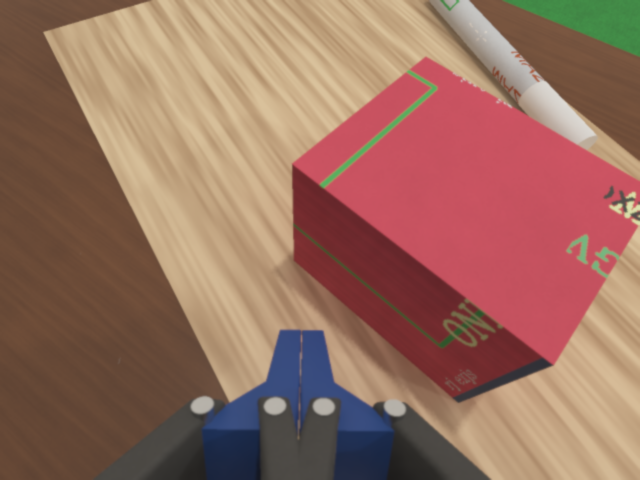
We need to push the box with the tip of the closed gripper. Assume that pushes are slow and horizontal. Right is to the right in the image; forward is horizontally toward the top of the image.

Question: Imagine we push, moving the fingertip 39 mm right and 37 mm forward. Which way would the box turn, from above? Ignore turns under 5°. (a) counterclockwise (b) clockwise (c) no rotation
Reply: c

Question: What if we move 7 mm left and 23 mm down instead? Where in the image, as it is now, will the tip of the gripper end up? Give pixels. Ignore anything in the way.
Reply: [278, 374]

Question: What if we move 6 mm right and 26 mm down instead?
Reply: [318, 376]

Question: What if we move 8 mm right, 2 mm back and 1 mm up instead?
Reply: [327, 366]
